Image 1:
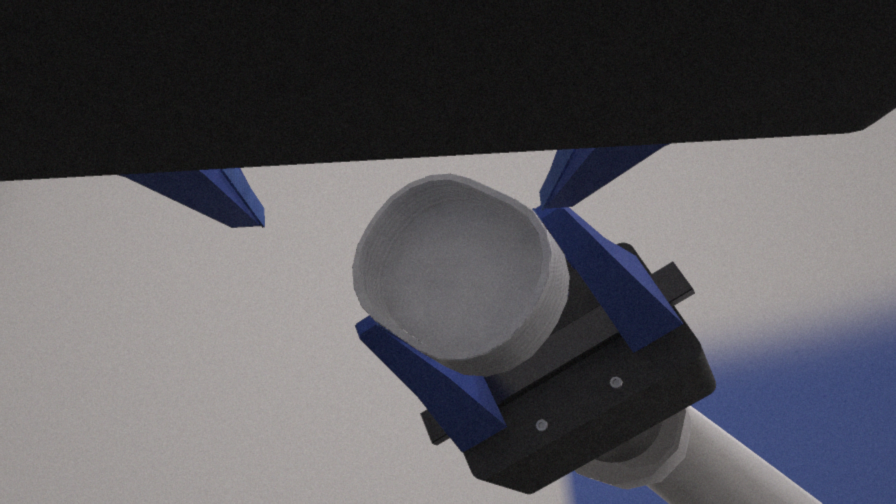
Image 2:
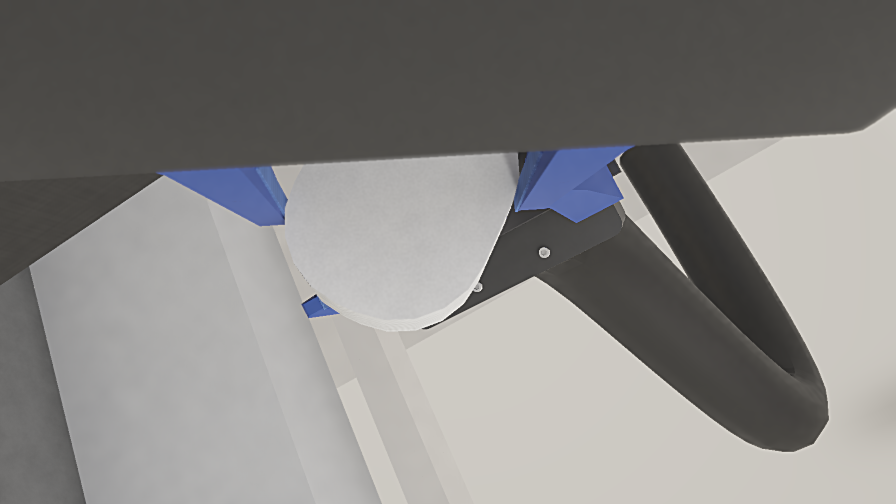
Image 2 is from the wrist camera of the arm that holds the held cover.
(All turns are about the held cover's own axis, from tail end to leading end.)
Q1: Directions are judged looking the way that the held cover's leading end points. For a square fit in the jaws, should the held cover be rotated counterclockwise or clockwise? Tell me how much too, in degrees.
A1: 28.7° counterclockwise

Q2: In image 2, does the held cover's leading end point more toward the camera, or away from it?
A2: Away

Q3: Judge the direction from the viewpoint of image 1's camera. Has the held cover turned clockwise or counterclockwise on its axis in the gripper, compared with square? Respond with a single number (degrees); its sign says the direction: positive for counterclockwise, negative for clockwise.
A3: 28.7

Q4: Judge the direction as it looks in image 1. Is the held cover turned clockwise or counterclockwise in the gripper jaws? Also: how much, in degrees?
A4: 28.7° counterclockwise
